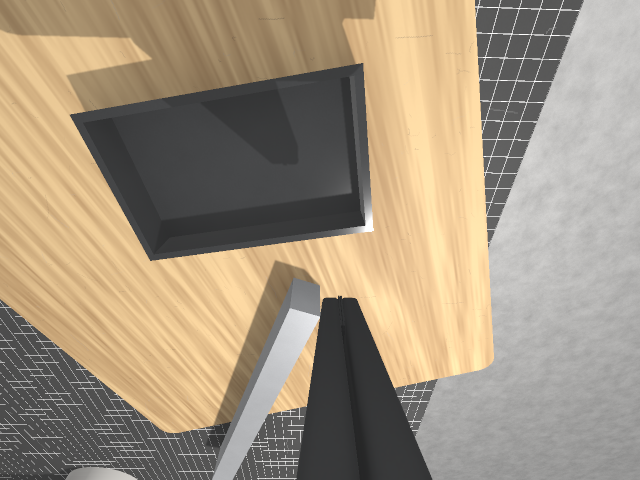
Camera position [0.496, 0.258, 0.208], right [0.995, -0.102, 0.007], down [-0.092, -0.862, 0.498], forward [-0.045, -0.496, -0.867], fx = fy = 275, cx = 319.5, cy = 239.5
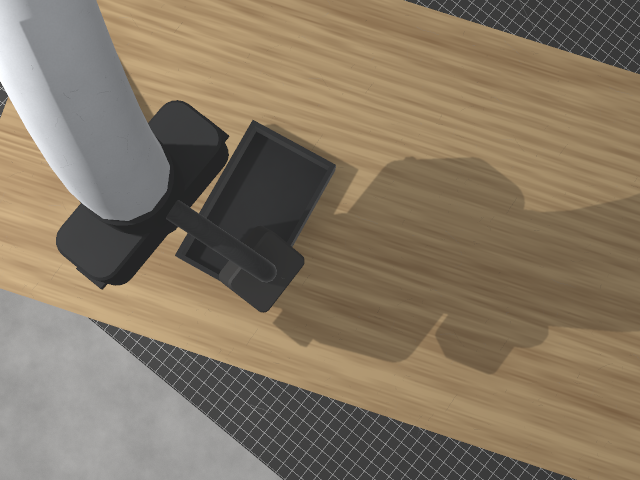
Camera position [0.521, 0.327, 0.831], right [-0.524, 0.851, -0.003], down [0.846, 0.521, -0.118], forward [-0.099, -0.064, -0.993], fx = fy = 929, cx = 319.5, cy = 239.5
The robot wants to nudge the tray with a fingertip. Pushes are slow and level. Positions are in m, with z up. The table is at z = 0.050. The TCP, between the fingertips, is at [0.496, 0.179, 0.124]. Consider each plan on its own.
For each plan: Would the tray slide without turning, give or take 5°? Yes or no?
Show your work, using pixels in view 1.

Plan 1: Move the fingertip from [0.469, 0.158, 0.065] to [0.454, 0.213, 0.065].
Center of mass: [245, 170]
Path: [292, 268] to [250, 188]
Looking along the push, its line passes 0.001 m right of the center of mass.
That leaves almost no lever to turn it.
Answer: Yes

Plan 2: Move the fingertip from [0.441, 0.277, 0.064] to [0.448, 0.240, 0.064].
Center of mass: [245, 170]
Path: [186, 46] to [225, 134]
The line of the push goes through the center of mass.
That leaves almost no lever to turn it.
Answer: Yes

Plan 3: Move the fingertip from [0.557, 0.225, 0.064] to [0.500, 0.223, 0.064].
Center of mass: [245, 170]
Path: [446, 142] to [333, 159]
The line of the push goes through the center of mass.
That leaves almost no lever to turn it.
Answer: Yes

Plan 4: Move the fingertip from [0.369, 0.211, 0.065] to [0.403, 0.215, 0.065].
Center of mass: [245, 170]
Path: [99, 205] to [156, 192]
The line of the push goes through the center of mass.
That leaves almost no lever to turn it.
Answer: Yes

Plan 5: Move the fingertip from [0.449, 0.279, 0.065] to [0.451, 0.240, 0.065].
Center of mass: [245, 170]
Path: [201, 37] to [230, 136]
The line of the push goes through the center of mass.
That leaves almost no lever to turn it.
Answer: Yes
